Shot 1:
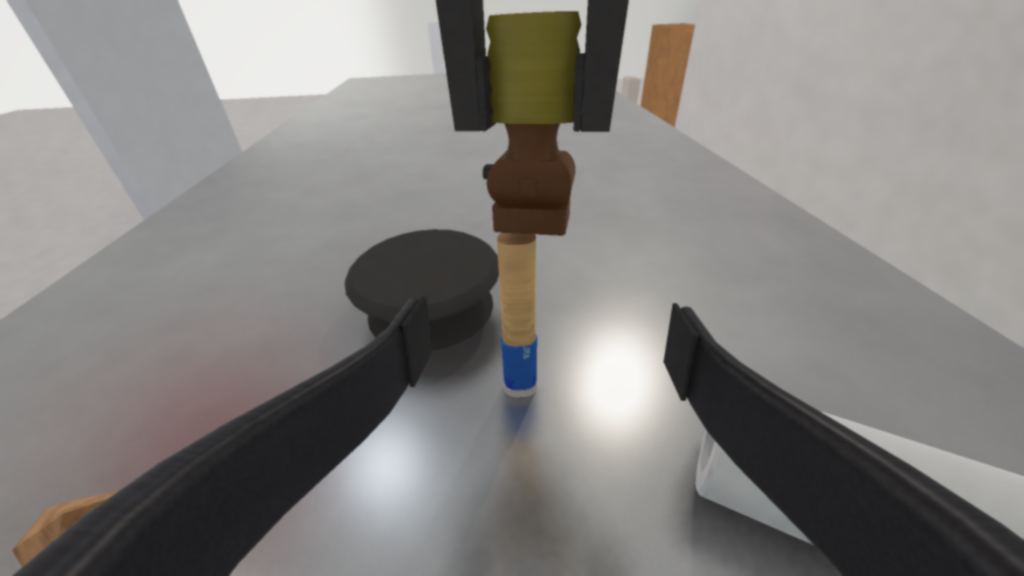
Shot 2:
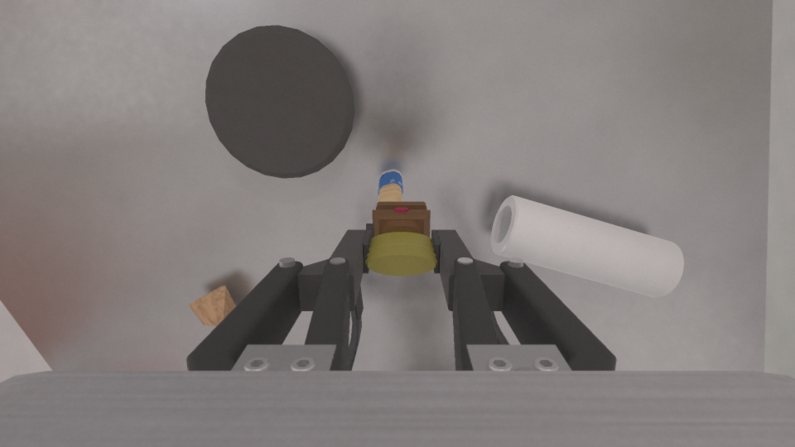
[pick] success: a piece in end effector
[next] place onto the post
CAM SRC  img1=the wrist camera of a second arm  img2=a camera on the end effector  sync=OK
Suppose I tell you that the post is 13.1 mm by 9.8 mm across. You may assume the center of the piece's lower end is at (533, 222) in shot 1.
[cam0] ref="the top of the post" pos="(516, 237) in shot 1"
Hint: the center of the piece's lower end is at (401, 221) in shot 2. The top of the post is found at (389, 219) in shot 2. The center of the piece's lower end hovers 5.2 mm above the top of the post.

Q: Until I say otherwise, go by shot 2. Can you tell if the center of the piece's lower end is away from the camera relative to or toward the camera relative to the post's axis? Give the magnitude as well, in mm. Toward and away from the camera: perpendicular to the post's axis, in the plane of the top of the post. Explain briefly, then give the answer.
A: Shot 2: leading end at (401, 221), post at (389, 219)
Shot 1: leading end at (533, 222), post at (516, 237)
Let g be the gap along the axis, d the offset away from shot 2's camera, and s the offset to the right in shot 2
s ≈ 5.4 mm
In shot 2 it looks 0.6 mm out along the axis: 0.35 g + 0.94 d - 0.04 s = 0.6
In shot 1 it looks 4.6 mm out along the axis: 0.87 g - 0.48 d - 0.09 s = 4.6
Solving: g = 5.2 mm, d = -1.1 mm
Final answer: Toward, 1.1 mm
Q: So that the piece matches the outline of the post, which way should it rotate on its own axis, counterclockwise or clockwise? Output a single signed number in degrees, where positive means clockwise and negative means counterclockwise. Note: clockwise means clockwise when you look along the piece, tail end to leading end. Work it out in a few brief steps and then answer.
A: Across its leading end, its midline runs from (377, 221) to (425, 221)
Matched to the post, that would run from (378, 227) to (424, 215)
So it's rolled about 14° clockwise
Final answer: -14
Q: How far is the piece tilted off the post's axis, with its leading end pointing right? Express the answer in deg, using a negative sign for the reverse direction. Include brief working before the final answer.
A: Leading end at (401, 221)
50 mm back along its center line: (401, 258)
If it were straight, that would be at (403, 270)
The difference has a component of 2.3 px left
At about 2.8 px/mm, that's 2.3 / 2.8 = 0.8 mm
Its tail end leans asin(0.8 / 50) = 1° that way, so its leading end points right
Final answer: 1
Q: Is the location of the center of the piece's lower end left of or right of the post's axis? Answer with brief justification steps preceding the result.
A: Leading end at (401, 221), post at (389, 219)
Gap along the axis ≈ 5.2 mm
Pushed straight on, it lands at (401, 217)
Its miss has a component of 11.3 px right
Scale that way ≈ 2.08 px/mm
Offset = 11.3 / 2.08 = 5.4 mm
Final answer: Right
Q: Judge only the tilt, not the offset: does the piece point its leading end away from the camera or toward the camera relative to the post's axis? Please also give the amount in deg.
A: Away, 6°
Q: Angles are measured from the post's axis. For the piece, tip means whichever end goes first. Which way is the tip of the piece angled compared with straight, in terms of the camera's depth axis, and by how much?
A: Away from the camera, 6°
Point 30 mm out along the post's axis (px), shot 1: (514, 147)
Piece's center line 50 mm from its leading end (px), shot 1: (532, 45)
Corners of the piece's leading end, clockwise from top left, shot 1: (505, 211), (570, 214), (565, 236), (492, 232)
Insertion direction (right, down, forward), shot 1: [0.03, 0.81, 0.59]
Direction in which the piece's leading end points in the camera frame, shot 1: [0.03, 0.86, 0.50]
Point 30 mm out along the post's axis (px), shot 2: (389, 245)
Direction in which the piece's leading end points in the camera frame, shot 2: [0.00, -0.27, 0.96]
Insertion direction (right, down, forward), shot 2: [-0.02, -0.36, 0.93]
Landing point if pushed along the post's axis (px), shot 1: (533, 236)
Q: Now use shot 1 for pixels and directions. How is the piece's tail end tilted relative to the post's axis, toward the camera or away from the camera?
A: Away
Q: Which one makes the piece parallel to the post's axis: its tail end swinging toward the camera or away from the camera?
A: Toward
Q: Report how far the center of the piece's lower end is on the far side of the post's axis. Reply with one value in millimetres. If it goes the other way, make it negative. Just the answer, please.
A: 0.2
